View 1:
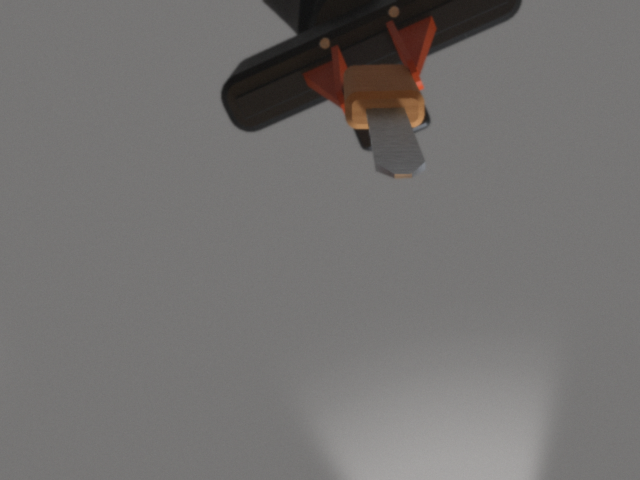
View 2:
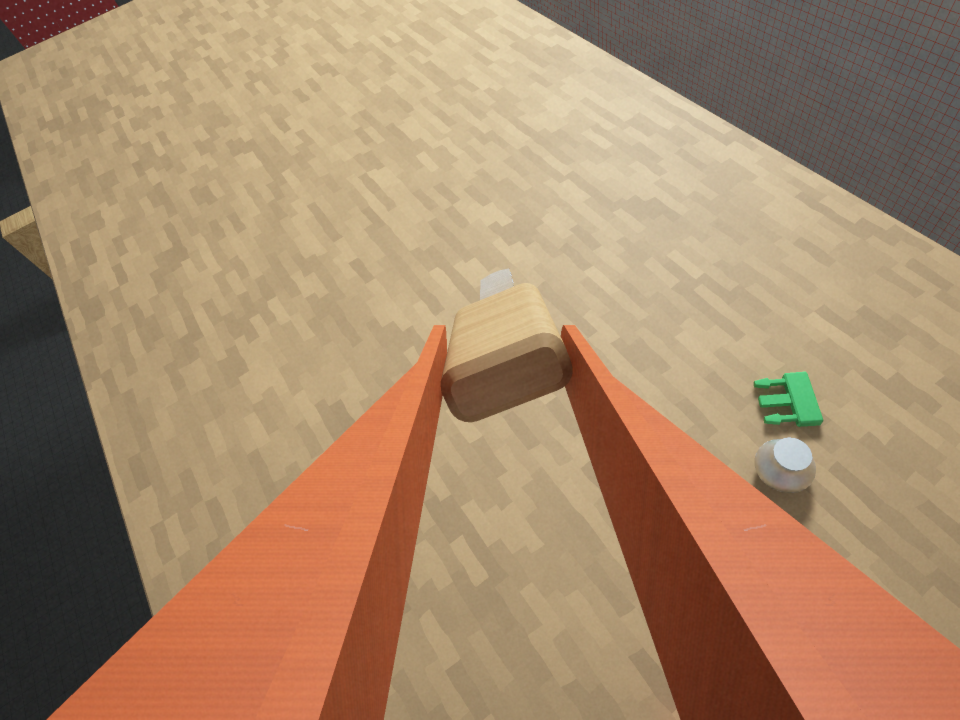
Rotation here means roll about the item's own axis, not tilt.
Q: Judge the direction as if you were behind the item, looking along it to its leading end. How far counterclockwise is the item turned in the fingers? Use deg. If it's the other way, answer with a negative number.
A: +22
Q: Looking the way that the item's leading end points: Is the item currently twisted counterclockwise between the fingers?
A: Yes
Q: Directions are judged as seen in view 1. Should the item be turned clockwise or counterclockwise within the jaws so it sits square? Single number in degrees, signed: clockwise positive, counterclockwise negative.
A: -22
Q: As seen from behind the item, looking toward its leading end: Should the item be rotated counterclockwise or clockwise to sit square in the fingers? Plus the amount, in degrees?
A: Clockwise, 22°
